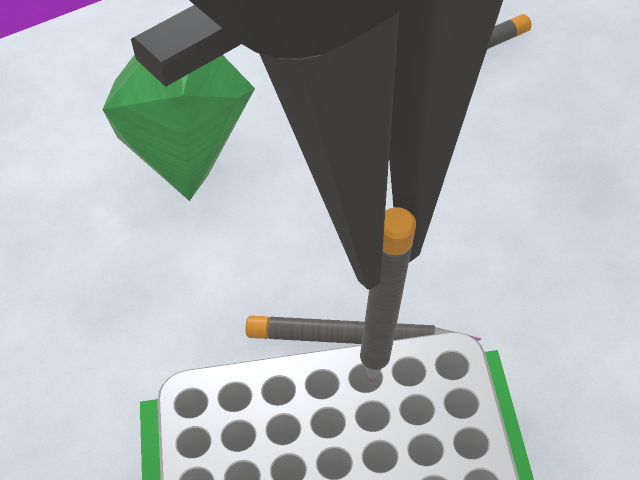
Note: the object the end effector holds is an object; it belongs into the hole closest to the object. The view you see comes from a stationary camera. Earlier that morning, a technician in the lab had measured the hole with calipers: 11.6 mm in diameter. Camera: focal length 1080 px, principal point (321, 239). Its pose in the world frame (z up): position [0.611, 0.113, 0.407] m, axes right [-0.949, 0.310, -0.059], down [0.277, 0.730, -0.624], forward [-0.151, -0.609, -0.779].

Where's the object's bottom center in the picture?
(370, 380)

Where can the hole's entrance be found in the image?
(365, 377)

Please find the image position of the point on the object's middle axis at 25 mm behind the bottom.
(376, 349)

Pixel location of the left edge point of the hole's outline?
(349, 378)

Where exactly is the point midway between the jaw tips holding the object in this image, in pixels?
(389, 270)

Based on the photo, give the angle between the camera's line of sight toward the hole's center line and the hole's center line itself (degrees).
31.4

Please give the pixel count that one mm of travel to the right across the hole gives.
2.8

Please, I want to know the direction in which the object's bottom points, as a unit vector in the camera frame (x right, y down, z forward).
[-0.03, 0.52, 0.85]

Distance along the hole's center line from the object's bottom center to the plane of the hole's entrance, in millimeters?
2 mm

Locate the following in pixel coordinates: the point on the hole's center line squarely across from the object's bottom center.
(365, 375)

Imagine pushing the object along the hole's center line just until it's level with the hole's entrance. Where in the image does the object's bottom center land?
(371, 383)

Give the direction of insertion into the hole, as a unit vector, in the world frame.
[0.00, 0.00, -1.00]

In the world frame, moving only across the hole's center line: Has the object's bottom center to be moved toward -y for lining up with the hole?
Yes

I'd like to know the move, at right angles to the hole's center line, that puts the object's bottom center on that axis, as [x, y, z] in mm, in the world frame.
[1.0, -2.8, 0.0]

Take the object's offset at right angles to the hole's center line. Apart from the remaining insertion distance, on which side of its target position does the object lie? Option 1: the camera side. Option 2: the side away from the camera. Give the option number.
1

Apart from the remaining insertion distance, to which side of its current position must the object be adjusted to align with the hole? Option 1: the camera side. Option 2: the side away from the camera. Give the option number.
2

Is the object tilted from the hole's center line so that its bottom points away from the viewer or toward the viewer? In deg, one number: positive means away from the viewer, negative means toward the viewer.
+7.4

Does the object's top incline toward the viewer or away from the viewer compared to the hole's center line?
Toward

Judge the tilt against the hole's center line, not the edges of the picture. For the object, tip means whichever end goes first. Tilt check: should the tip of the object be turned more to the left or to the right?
right

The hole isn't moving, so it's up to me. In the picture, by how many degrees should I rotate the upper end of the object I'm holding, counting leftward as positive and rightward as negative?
4.9°

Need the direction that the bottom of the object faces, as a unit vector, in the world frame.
[0.04, -0.15, -0.99]

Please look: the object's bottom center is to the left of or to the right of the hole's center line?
Right

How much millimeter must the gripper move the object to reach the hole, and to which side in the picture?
2 mm to the left
